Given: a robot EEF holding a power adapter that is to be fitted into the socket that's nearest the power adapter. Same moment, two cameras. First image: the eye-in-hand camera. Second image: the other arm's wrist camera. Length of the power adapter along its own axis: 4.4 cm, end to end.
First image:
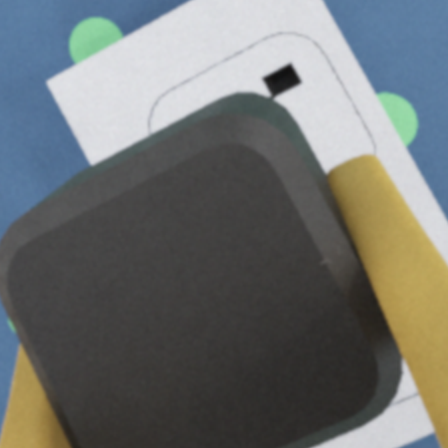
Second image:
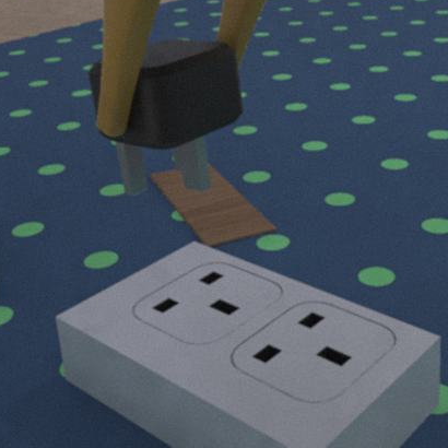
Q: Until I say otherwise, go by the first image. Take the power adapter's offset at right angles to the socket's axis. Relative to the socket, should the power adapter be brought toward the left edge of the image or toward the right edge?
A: It should be brought toward the right edge.
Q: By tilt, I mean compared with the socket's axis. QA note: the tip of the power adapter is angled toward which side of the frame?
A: Right
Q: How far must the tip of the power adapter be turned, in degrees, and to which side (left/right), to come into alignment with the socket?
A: 2.4 degrees, left
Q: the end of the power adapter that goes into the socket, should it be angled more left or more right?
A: left
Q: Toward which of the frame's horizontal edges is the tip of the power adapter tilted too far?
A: Toward the bottom edge
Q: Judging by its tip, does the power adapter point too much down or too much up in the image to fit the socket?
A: down
